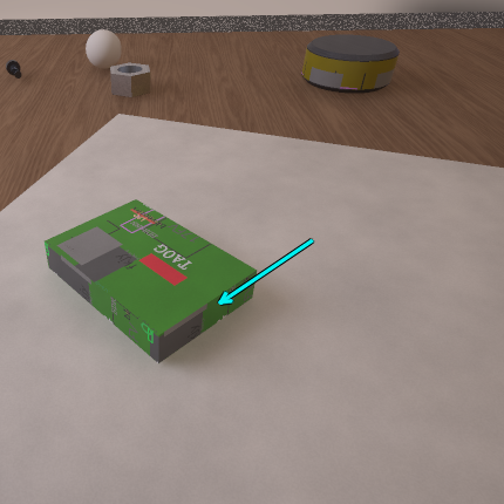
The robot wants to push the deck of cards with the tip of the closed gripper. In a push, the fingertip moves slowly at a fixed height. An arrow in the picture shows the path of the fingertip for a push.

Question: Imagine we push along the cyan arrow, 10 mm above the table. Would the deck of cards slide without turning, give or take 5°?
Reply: No.
